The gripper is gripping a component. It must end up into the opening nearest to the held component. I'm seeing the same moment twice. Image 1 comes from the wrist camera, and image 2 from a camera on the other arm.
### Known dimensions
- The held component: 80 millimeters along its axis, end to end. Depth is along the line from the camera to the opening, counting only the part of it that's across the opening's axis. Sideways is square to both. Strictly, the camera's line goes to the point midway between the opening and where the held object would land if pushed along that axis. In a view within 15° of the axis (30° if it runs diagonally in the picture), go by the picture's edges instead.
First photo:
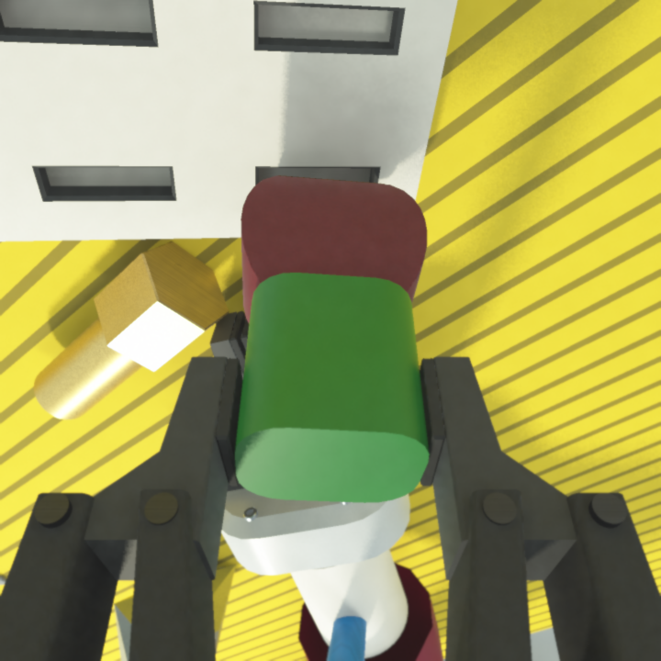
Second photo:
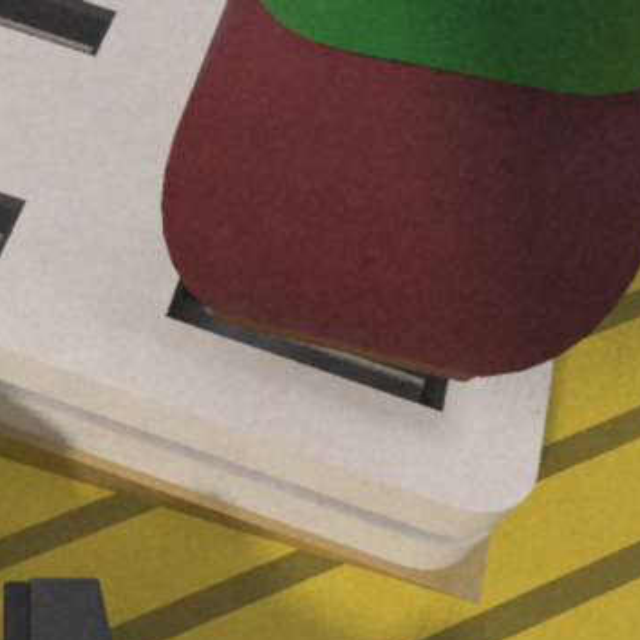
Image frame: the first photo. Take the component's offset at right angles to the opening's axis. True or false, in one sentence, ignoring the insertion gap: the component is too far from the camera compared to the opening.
True, it is too far from the camera.
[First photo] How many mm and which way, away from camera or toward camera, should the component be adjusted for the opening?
1.2 mm toward the camera.
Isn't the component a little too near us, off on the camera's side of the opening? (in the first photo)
No
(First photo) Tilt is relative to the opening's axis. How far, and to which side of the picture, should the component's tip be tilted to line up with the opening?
9° to the left
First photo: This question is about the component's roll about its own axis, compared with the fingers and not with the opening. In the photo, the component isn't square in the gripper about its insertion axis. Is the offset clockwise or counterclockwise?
Clockwise
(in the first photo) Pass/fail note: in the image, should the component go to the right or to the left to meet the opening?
To the left
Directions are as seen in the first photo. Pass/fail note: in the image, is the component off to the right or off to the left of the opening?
Off to the right
